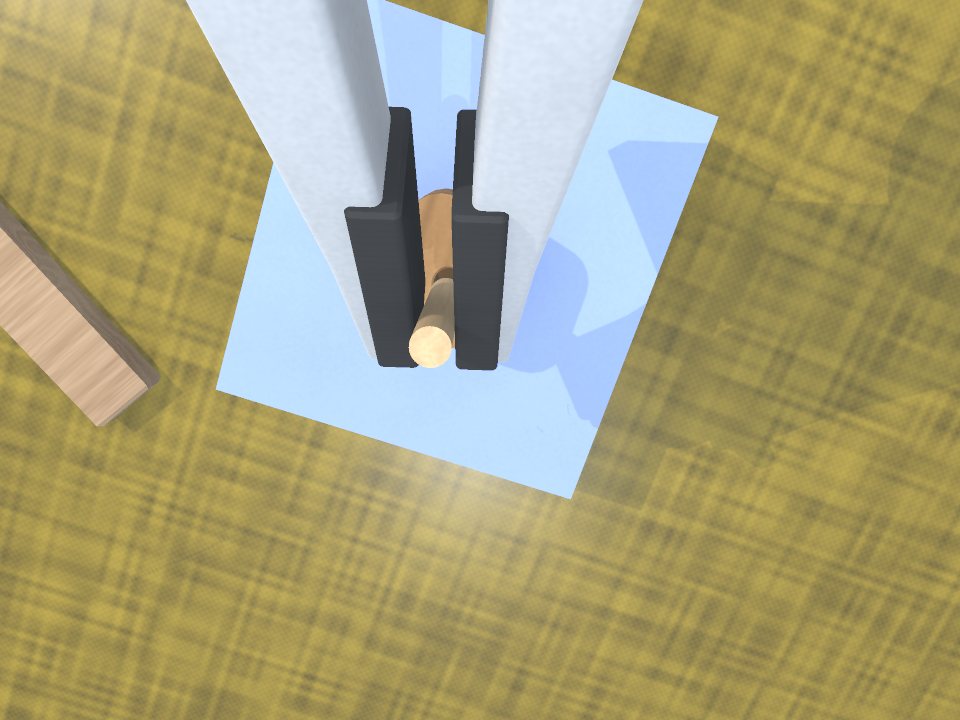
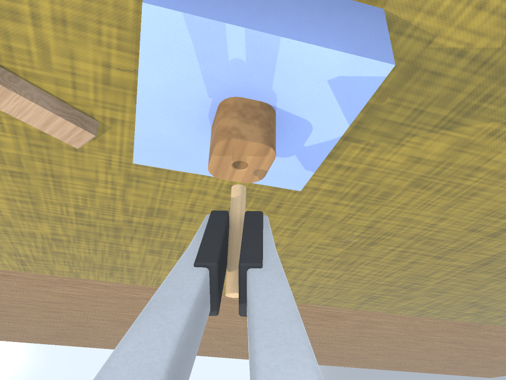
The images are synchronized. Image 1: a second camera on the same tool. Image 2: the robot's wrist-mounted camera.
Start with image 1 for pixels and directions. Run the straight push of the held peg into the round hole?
Yes. It's lined up and straight, so push it straight in.
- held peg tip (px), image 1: [446, 293]
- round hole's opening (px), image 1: [449, 284]
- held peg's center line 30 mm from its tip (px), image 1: [433, 334]
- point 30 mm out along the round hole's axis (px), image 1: [439, 319]
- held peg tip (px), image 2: [238, 188]
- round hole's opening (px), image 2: [240, 165]
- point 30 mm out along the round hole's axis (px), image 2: [236, 245]
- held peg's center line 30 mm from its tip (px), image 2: [234, 273]
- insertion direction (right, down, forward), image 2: [0.02, -0.86, 0.51]
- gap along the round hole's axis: 9 mm
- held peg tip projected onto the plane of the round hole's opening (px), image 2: [239, 165]
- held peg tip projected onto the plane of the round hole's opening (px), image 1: [448, 284]
